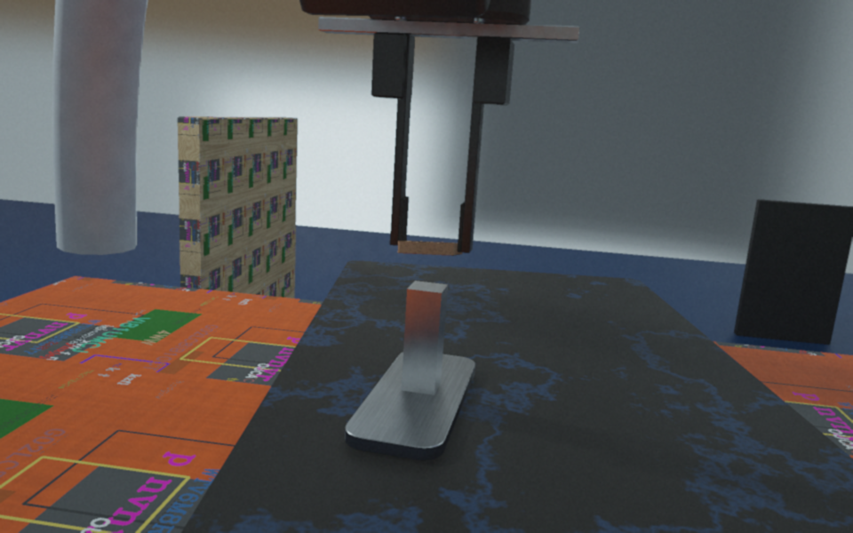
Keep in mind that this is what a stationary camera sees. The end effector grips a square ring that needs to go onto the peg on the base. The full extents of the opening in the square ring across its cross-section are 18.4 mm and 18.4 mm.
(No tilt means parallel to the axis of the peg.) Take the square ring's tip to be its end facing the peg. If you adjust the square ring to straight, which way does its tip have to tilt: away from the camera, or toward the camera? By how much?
Away from the camera, 10 degrees
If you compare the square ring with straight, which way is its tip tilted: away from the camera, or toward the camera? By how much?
Toward the camera, 10 degrees
